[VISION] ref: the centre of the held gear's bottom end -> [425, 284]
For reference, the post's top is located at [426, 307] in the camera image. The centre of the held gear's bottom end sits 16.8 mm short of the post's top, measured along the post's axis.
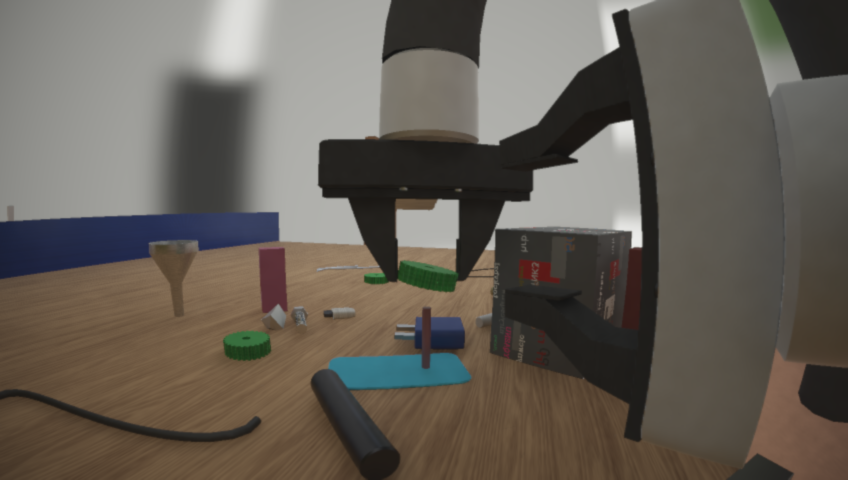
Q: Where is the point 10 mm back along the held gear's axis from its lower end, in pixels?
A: [428, 269]

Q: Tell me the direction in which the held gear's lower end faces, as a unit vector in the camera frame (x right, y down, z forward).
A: [-0.21, 0.98, 0.04]

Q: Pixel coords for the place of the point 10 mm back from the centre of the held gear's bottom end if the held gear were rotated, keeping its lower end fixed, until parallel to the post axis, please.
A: [425, 269]

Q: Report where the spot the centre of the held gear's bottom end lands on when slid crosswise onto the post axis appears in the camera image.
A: [427, 283]

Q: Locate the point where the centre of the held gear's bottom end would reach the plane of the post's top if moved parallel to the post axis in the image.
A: [425, 308]

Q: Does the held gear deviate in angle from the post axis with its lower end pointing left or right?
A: left

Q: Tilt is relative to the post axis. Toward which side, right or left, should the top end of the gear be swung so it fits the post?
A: left

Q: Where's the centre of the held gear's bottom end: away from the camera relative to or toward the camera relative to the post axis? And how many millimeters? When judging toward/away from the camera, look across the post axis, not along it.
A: Hard to tell from this view: somewhere between 10.0 mm toward and 2.0 mm away. I'd look again from closer, or from another side.

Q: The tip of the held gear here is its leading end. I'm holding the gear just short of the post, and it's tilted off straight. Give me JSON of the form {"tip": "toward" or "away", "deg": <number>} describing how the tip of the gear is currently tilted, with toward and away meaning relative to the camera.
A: {"tip": "toward", "deg": 2}

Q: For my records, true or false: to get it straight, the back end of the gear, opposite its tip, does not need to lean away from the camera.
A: True
